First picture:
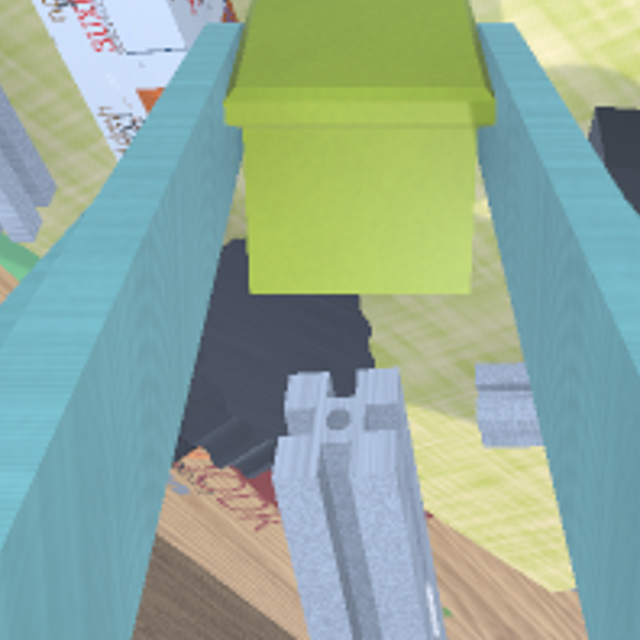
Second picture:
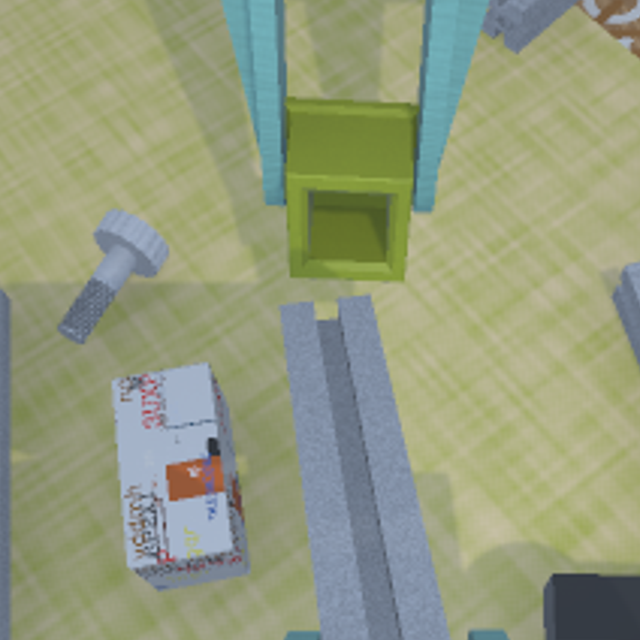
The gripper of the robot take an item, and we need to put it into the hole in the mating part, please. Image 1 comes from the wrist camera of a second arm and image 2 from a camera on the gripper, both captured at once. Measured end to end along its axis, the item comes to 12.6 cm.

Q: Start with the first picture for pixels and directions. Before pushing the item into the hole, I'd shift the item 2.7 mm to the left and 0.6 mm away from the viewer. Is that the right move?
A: Not yet. That move goes the wrong way. Tilt the item's tail end 9° to the left, pivoting on its tip. Turn it 4° clockwise, as seen from its tail end. Move the item 2.7 mm to the right and 0.6 mm away from the viewer. Then slide it straight in.
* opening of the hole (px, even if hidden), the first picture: [360, 222]
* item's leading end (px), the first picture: [338, 419]
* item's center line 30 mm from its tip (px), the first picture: [374, 591]
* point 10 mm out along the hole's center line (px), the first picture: [360, 291]
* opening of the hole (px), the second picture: [348, 232]
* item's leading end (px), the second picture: [328, 334]
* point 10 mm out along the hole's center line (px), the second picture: [346, 265]
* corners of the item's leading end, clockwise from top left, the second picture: [279, 304], [370, 294], [373, 361], [289, 371]
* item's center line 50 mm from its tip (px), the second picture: [372, 583]
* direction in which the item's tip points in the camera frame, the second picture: [-0.16, -0.78, 0.61]
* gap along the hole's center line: 29.5 mm
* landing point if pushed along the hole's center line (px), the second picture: [334, 229]
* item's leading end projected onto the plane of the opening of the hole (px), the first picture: [337, 226]
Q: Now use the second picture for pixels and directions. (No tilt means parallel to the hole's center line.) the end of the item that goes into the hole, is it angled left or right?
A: left
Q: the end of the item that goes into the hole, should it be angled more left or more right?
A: right
